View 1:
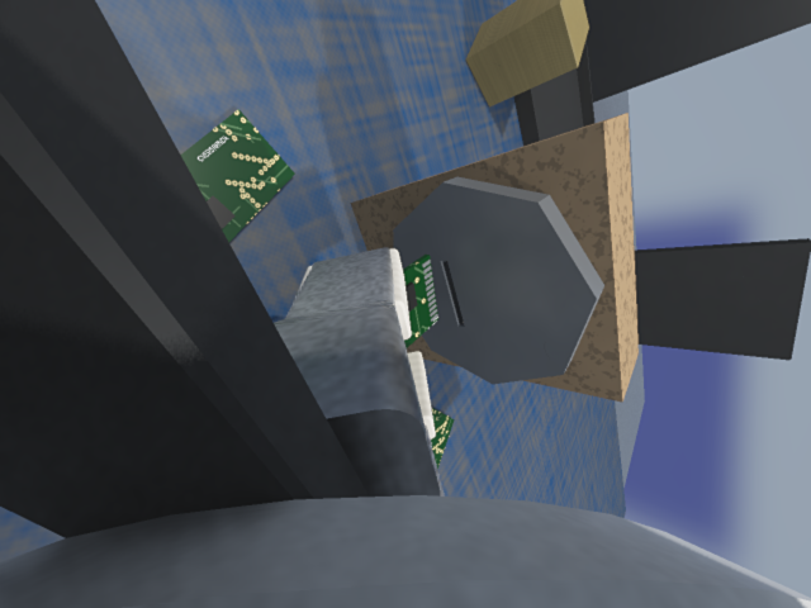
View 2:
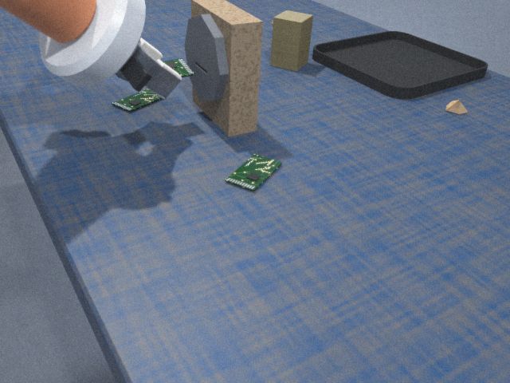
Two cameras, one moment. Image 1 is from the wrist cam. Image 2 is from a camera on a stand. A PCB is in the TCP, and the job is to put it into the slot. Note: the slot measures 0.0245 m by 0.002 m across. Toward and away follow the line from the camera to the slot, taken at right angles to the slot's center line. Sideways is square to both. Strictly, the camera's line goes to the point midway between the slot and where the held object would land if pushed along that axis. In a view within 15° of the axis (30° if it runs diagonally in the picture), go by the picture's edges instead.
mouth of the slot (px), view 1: (453, 295)
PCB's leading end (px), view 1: (432, 288)
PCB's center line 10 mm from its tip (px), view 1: (413, 304)
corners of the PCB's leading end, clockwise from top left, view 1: (425, 253), (430, 254), (438, 319), (435, 317)
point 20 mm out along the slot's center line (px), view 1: (417, 323)
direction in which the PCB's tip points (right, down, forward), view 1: [0.64, -0.50, 0.58]
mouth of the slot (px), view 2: (200, 67)
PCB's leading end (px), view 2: (187, 66)
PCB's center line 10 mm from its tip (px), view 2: (177, 68)
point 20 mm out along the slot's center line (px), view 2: (178, 70)
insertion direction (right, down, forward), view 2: [0.88, -0.23, 0.42]
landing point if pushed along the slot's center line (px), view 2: (197, 65)
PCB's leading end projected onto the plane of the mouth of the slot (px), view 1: (448, 277)

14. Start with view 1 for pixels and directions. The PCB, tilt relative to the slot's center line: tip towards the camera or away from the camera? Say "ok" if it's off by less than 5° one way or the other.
ok

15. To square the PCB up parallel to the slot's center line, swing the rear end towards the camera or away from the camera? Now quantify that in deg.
3° towards

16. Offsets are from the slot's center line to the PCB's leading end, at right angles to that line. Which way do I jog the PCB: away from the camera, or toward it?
away

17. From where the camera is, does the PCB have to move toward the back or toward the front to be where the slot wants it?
back

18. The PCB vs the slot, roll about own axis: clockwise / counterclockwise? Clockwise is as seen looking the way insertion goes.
clockwise

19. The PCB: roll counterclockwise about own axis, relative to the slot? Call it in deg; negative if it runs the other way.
-13

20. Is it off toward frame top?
Yes
